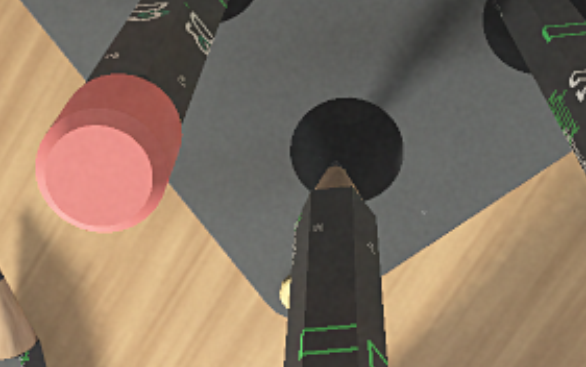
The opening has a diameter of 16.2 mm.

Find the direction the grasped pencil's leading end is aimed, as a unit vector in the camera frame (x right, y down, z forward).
[0.02, -0.21, 0.98]
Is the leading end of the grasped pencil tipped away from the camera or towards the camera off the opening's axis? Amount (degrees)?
0°
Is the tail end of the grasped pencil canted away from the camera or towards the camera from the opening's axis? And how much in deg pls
0°
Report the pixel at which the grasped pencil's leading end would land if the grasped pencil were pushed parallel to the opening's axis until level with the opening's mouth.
[335, 159]
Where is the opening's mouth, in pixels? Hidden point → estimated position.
[346, 151]
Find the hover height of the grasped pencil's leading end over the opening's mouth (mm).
1.4 mm
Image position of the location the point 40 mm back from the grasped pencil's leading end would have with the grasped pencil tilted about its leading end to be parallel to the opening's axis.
[335, 317]
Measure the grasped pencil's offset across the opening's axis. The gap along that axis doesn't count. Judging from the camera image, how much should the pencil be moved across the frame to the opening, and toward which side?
1.6 mm toward the right
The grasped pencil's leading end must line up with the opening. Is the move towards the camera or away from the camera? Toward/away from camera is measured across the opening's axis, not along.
Towards
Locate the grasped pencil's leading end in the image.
[335, 163]
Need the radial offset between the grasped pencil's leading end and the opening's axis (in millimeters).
2.0 mm
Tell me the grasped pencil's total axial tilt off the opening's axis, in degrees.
0°
